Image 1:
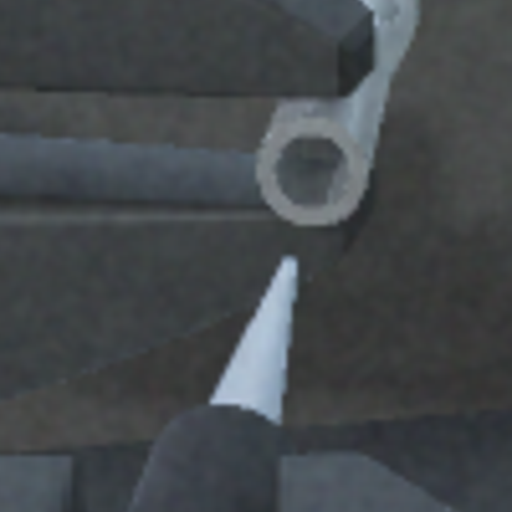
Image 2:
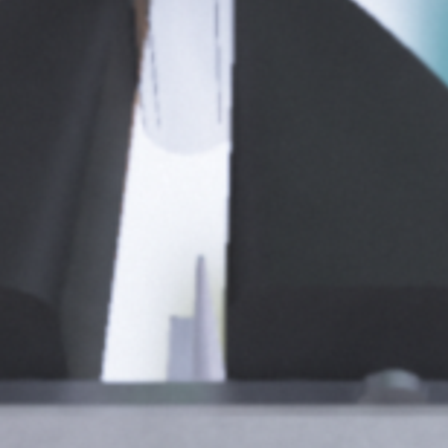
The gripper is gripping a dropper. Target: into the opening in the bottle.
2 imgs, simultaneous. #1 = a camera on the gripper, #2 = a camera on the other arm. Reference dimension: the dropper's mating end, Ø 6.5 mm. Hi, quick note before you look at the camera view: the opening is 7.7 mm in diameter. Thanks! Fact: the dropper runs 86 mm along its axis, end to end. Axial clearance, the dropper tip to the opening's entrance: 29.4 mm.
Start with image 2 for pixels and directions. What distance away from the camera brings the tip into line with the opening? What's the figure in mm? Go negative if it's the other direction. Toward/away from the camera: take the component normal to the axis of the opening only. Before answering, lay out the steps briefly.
Image 2: tip at (200, 257), opening at (189, 119)
Image 1: tip at (289, 264), opening at (312, 171)
Let g be the gap along the axis, d the offset away from image 2's camera, and s the offset to the right in image 2
s ≈ 0.4 mm
In image 2 it looks 19.2 mm out along the axis: 0.67 g - 0.74 d = 19.2
In image 1 it looks 0.5 mm across the axis (right is positive): 0.98 d - 0.22 s = 0.5
Solving: g = 29.3 mm, d = 0.6 mm
So: -0.6

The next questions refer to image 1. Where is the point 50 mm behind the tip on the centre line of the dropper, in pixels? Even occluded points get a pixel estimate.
(215, 510)

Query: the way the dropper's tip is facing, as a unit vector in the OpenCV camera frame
[0.08, -0.48, 0.87]

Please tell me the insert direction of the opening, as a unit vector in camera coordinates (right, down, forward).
[0.08, -0.48, 0.87]

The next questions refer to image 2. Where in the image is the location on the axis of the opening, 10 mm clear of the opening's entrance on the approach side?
(192, 172)

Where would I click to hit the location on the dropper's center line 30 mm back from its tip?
(207, 369)

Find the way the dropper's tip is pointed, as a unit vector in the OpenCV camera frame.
[0.00, -0.70, -0.71]

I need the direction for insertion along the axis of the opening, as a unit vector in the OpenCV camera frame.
[0.00, -0.70, -0.71]

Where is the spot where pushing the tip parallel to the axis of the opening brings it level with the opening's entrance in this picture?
(192, 115)

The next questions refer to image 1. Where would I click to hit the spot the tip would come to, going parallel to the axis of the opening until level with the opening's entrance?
(318, 168)
